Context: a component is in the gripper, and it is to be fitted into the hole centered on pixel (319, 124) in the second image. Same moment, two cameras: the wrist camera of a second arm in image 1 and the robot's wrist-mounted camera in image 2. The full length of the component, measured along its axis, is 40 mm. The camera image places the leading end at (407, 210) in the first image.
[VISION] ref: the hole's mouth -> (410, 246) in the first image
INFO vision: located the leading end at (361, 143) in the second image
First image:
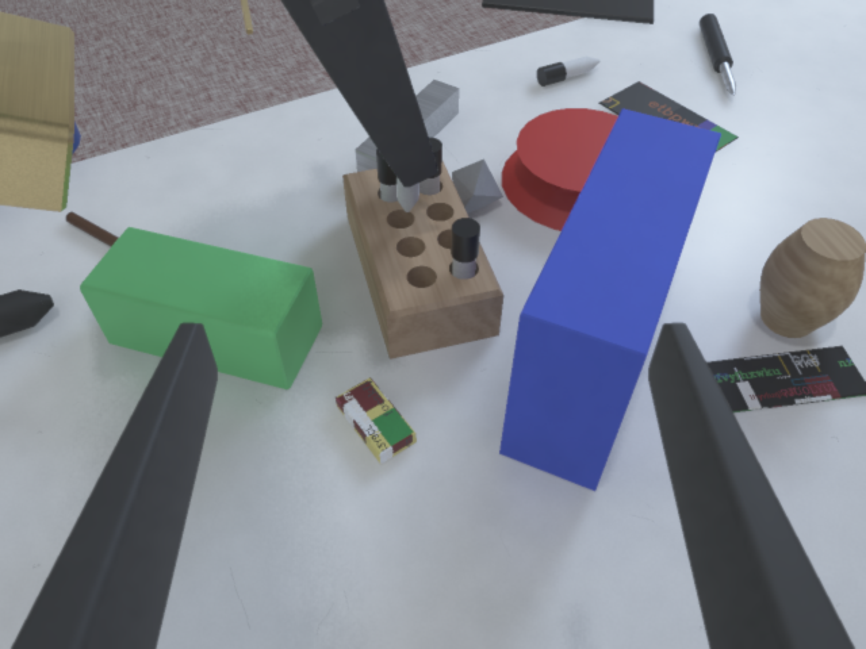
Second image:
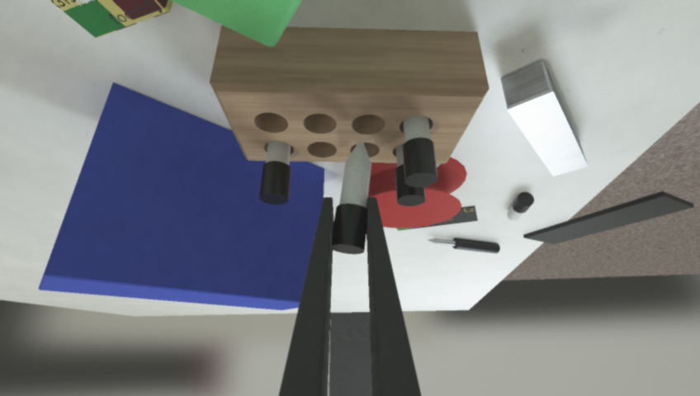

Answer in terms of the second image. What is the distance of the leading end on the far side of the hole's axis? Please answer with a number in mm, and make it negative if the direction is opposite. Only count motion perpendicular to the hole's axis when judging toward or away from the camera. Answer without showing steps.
2.6
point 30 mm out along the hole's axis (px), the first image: (409, 191)
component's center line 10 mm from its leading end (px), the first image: (407, 194)
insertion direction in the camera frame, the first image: [0.00, 0.64, 0.77]
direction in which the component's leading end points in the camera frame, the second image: [0.12, -0.91, 0.40]
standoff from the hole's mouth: 6.6 mm
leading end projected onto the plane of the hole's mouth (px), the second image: (360, 128)
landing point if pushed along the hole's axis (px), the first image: (407, 221)
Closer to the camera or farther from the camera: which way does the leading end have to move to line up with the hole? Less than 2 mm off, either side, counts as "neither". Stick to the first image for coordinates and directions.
closer
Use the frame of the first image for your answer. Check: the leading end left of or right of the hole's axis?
left
